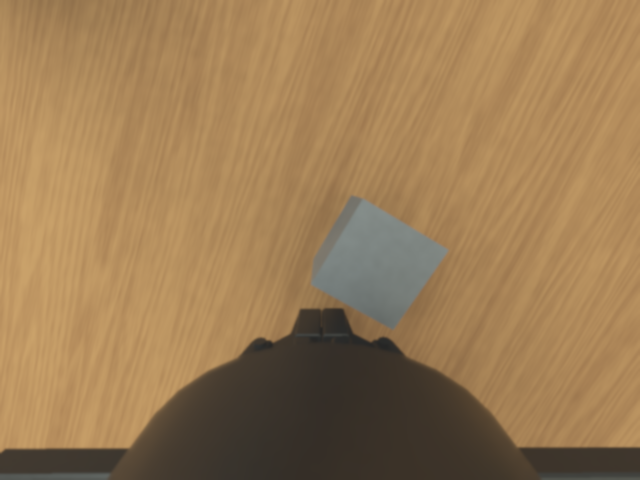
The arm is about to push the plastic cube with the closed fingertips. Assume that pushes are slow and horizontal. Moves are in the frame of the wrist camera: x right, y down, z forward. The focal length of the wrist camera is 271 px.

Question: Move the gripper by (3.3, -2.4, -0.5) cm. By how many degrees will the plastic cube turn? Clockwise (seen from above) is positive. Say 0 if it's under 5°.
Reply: -33

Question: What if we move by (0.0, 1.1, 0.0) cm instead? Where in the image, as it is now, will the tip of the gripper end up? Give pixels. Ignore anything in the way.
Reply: (321, 345)

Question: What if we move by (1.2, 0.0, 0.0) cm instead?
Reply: (348, 321)
